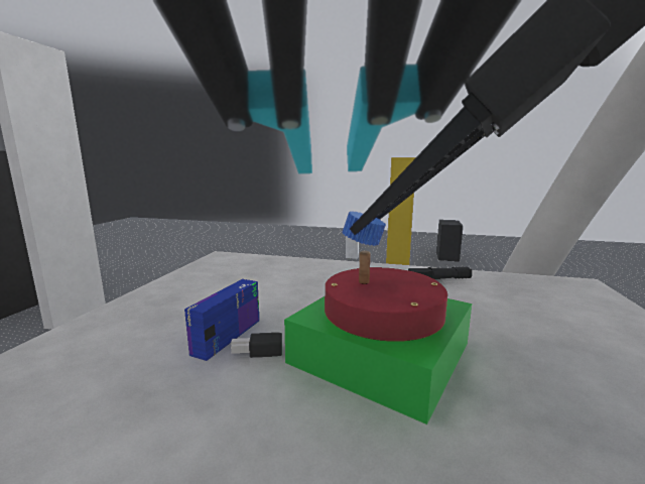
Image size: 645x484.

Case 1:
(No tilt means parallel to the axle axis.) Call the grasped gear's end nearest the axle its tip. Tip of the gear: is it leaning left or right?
Left.

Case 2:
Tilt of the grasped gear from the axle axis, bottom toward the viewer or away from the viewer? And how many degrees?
2° away

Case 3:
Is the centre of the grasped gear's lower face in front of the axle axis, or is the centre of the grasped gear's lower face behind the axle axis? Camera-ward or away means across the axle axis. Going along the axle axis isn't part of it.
in front

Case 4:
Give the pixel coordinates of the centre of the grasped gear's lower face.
x=360, y=237

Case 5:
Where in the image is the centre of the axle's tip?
x=365, y=251

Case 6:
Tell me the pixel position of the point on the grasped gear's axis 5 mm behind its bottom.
x=362, y=231

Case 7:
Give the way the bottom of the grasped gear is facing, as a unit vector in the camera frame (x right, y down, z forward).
[-0.29, 0.91, 0.29]

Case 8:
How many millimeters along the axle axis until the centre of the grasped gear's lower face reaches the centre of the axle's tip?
14 mm

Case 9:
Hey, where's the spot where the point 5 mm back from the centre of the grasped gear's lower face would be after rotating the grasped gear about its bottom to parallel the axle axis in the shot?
x=360, y=231

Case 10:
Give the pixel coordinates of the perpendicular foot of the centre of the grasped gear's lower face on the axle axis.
x=365, y=234

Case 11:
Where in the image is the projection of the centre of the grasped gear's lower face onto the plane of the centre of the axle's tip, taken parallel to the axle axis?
x=359, y=255
